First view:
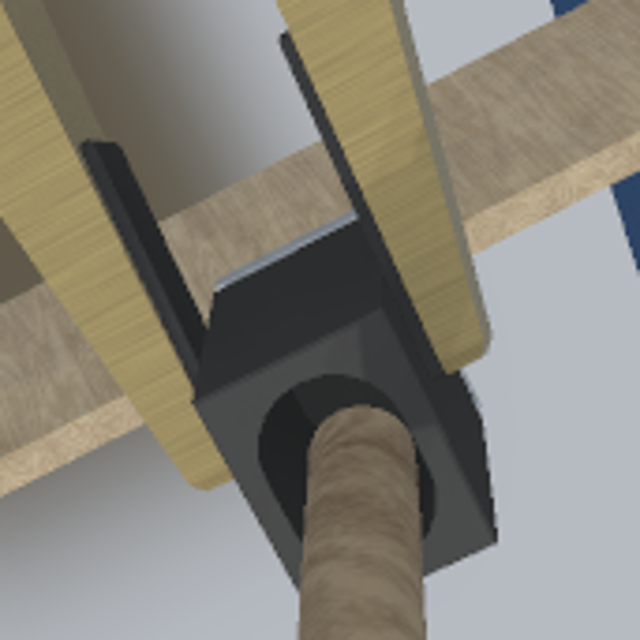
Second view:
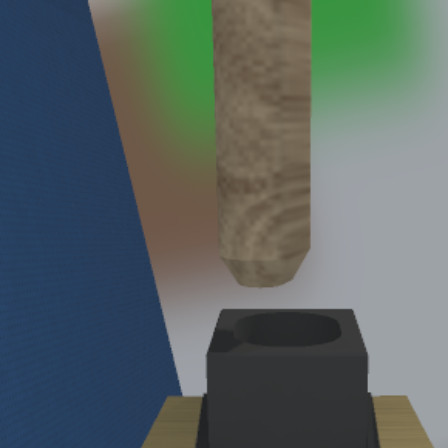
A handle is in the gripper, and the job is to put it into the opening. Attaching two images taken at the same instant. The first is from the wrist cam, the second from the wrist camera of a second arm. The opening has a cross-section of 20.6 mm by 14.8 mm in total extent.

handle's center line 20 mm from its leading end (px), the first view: [364, 557]
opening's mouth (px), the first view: [348, 475]
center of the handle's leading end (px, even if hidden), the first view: [365, 472]
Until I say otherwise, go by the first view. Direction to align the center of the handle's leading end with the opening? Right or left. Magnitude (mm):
1.6 mm left
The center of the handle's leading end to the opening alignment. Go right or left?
left
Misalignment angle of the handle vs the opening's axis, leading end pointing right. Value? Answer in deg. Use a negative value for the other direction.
0.0
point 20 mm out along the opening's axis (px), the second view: [286, 179]
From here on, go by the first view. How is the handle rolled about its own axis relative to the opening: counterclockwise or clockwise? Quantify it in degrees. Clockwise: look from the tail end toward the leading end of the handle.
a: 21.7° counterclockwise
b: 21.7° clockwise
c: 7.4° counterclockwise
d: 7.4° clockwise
b
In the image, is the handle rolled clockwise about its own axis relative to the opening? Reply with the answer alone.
yes
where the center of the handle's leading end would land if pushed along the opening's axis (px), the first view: [365, 446]
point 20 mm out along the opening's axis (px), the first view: [346, 557]
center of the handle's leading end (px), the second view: [266, 281]
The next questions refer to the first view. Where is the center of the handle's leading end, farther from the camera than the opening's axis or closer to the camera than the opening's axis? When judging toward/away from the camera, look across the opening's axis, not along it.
closer
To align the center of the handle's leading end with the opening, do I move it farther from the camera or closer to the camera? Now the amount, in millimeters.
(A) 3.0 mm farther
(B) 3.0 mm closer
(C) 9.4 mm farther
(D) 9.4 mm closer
A
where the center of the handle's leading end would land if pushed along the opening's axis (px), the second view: [266, 331]
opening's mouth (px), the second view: [287, 328]
